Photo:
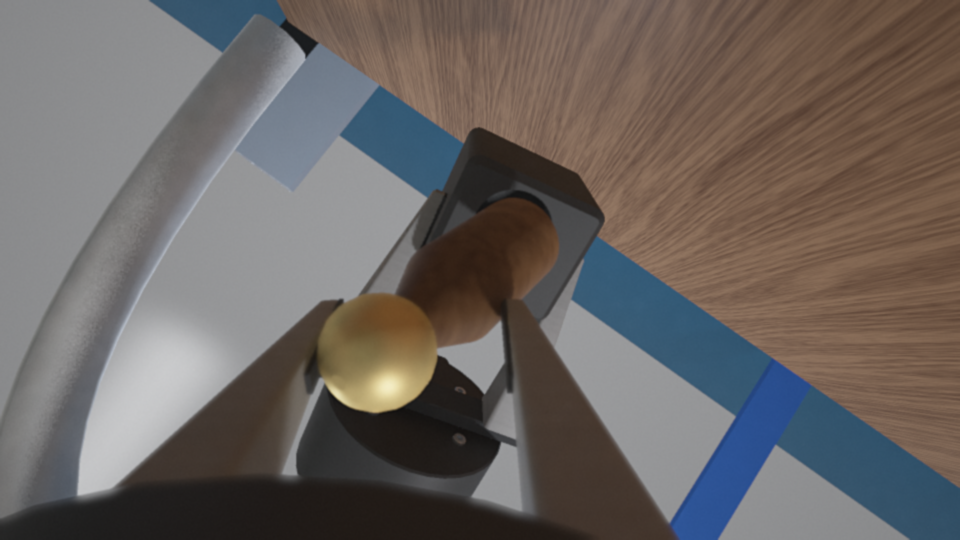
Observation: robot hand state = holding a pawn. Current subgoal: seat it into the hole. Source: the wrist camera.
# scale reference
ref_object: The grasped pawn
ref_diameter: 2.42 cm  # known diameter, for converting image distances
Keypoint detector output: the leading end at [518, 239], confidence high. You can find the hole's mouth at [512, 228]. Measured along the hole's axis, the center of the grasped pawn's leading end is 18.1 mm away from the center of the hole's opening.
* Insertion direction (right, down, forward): [-0.01, -0.44, 0.90]
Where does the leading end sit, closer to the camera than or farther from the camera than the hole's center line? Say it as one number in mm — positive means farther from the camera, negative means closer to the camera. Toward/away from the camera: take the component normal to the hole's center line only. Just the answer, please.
-3.5
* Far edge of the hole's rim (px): [519, 263]
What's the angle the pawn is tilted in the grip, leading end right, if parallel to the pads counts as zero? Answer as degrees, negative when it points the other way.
29
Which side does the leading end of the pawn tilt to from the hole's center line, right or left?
Right
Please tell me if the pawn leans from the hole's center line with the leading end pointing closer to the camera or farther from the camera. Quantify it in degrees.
Farther, 6 deg
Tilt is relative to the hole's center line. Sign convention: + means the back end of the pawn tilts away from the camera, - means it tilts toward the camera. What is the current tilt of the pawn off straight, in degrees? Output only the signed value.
-6
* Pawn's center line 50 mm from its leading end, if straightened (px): [537, 340]
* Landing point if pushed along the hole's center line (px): [514, 217]
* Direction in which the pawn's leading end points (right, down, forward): [0.48, -0.38, 0.79]
